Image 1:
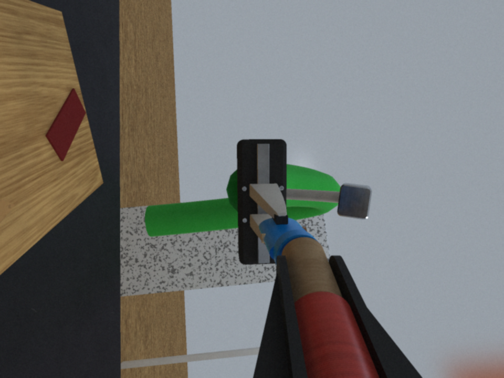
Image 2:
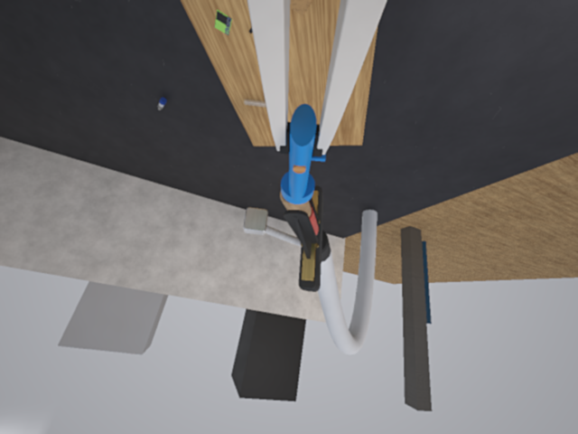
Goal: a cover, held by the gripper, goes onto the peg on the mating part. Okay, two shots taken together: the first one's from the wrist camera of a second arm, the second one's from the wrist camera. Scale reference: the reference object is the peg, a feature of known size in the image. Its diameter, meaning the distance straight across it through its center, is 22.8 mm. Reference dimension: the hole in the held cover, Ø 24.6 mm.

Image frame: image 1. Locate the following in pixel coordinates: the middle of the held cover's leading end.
(300, 258)
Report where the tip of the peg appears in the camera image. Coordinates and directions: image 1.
(302, 254)
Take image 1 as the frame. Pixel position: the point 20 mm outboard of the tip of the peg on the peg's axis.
(297, 236)
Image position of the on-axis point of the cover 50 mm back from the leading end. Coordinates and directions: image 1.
(284, 233)
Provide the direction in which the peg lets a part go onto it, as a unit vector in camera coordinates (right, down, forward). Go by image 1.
[0.00, 0.35, -0.94]
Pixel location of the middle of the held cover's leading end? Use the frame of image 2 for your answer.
(297, 190)
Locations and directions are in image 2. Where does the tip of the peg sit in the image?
(292, 192)
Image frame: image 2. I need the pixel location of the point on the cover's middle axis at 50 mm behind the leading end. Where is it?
(301, 150)
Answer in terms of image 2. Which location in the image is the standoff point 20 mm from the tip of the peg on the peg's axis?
(287, 181)
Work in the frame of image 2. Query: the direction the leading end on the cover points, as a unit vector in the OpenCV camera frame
[-0.01, 0.40, 0.91]
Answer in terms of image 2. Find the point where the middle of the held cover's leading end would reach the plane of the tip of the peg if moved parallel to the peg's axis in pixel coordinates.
(298, 192)
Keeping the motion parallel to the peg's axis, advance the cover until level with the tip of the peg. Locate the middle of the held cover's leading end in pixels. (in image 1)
(301, 262)
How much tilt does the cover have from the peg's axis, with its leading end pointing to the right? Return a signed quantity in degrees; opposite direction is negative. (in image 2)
-13
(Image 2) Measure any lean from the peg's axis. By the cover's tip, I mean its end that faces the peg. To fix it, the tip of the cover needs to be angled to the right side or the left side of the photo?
It needs to be angled to the right side.
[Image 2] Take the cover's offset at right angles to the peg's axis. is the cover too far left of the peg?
no
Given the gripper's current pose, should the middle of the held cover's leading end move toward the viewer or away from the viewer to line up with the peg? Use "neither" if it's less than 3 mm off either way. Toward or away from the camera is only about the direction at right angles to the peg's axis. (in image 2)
neither
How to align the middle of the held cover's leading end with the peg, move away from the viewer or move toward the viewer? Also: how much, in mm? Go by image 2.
Away, 2.0 mm
